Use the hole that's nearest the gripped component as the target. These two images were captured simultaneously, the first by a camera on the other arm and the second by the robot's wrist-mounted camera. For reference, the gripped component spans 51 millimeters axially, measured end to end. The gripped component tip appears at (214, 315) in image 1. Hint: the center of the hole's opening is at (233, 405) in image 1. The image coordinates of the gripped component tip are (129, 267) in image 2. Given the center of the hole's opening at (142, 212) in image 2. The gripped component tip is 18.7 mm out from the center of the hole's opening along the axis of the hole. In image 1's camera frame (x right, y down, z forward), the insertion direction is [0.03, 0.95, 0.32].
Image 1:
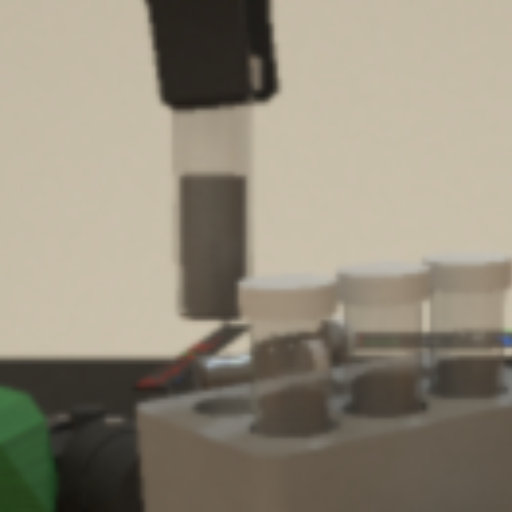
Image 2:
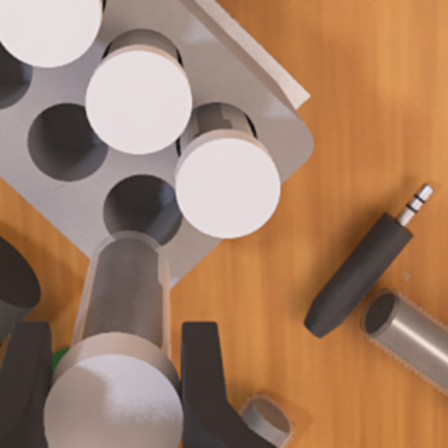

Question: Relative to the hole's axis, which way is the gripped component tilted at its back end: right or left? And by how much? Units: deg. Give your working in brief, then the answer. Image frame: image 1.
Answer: Tip at (214, 315)
30 mm back along its center line: (212, 166)
If it were straight, that would be at (205, 166)
The difference has a component of 7.1 px right
At about 5.0 px/mm, that's 7.1 / 5.0 = 1.4 mm
Its back end leans asin(1.4 / 30) = 3° that way, so its tip points left
So: 3° right
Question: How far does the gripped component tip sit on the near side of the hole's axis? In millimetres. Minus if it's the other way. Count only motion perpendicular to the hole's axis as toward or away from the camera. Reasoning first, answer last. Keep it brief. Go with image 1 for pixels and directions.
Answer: Image 1: tip at (214, 315), hole at (233, 405)
Image 2: tip at (129, 267), hole at (142, 212)
Let g be the gap along the axis, d the offset away from image 1's camera, and s the offset to the right in image 1
s ≈ -3.0 mm
In image 1 it looks 18.9 mm out along the axis: 0.97 g + 0.24 d = 18.9
In image 2 it looks -2.2 mm across the axis (right is positive): -0.95 d - 0.3 s = -2.2
Solving: g = 18.7 mm, d = 3.3 mm
So: -3.3
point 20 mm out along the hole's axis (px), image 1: (228, 311)
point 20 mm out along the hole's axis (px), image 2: (141, 252)
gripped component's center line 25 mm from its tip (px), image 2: (122, 328)
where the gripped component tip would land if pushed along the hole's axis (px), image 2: (132, 228)
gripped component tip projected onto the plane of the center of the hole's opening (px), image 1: (219, 402)
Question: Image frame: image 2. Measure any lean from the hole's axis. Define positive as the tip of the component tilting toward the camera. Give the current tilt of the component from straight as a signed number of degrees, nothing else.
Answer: -3
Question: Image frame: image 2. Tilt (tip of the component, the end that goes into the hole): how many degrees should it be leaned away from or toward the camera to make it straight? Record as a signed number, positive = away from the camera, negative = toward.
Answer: -3°
